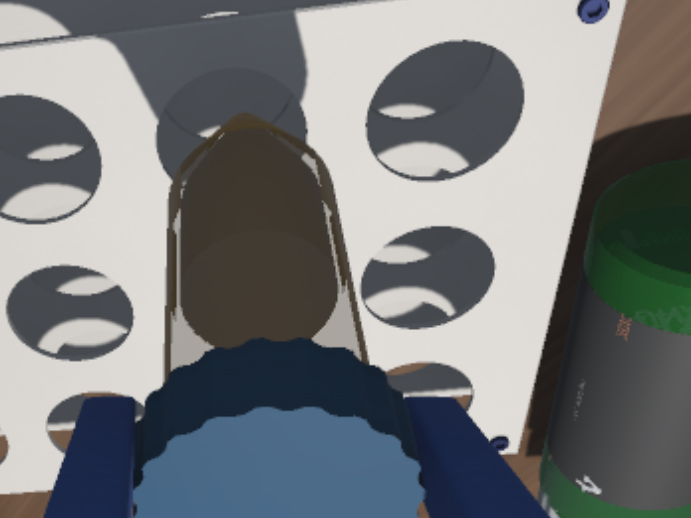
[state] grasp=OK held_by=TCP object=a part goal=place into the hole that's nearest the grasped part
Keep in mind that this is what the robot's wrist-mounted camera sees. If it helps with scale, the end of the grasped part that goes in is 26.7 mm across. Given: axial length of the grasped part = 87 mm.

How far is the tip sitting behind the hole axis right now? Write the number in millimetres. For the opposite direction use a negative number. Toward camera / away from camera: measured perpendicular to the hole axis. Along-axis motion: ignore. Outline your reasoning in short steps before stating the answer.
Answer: Tip at (244, 129), hole at (231, 139)
Gap along the axis ≈ 0.3 mm
Pushed straight in, it lands at (244, 128)
Its miss has a component of 9.4 px toward the viewer
Scale that way ≈ 4.96 px/mm
Offset = 9.4 / 4.96 = 1.9 mm
Final answer: -1.9
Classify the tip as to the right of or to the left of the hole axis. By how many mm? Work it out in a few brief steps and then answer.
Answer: Tip at (244, 129), hole at (231, 139)
Gap along the axis ≈ 0.3 mm
Pushed straight in, it lands at (244, 128)
Its miss has a component of 13.8 px to the right
Scale that way ≈ 5.58 px/mm
Offset = 13.8 / 5.58 = 2.5 mm
Final answer: right, 2.5 mm
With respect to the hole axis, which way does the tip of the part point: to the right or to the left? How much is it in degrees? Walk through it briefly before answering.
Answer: Tip at (244, 129)
50 mm back along its center line: (259, 306)
If it were straight, that would be at (263, 316)
The difference has a component of 3.0 px to the left
At about 7.07 px/mm, that's 3.0 / 7.07 = 0.4 mm
Its rear end leans asin(0.4 / 50) = 0° that way
Final answer: 0°
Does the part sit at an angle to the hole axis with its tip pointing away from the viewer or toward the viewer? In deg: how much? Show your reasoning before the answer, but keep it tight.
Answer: If it were straight, the part would be seen about 31° from end-on
It's seen about 29° from end-on
Its rear end leans 31 - 29 = 2° toward the viewer, so its tip points away from the viewer
Final answer: away, 2°
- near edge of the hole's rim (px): (224, 68)
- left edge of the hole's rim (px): (156, 149)
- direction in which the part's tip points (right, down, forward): [0.01, -0.72, 0.69]
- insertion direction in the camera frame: [0.00, -0.75, 0.66]
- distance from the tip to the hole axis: 3.1 mm
